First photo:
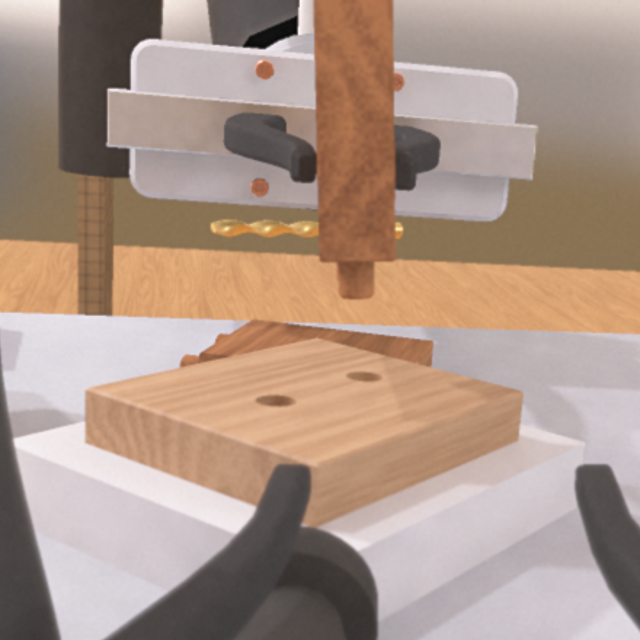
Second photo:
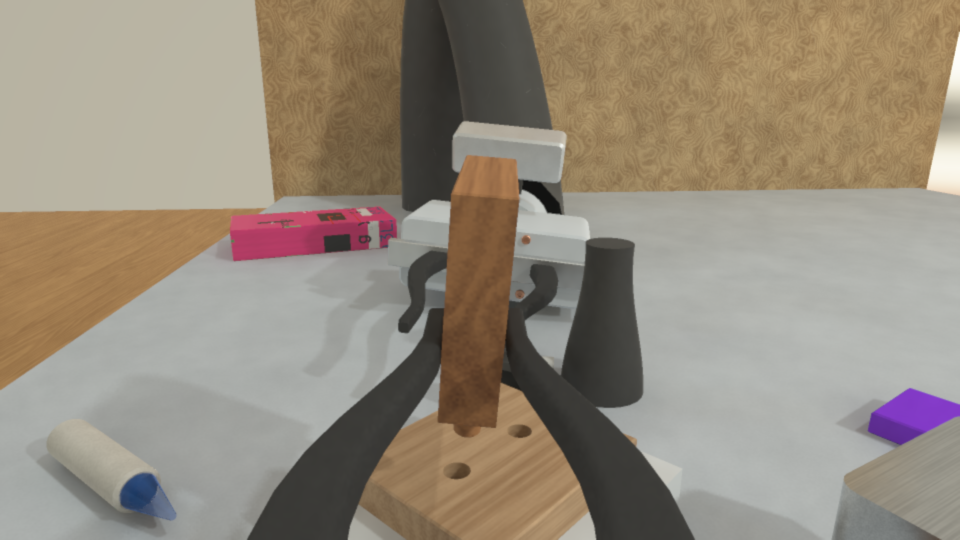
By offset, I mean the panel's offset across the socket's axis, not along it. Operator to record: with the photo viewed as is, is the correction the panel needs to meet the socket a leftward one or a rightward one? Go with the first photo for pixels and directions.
Leftward
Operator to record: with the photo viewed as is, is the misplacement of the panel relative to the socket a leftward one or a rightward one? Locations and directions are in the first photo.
Rightward
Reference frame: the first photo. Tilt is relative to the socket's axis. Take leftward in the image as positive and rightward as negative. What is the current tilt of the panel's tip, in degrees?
-4.7°
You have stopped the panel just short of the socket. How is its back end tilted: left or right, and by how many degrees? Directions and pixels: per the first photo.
Left, 4.7°
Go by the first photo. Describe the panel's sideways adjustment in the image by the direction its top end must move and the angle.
Right, 4.7°
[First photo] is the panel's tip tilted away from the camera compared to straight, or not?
no
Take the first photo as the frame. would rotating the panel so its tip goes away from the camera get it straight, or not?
yes
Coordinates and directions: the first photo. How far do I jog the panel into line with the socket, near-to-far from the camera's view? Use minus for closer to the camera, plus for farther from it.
-5.8 mm
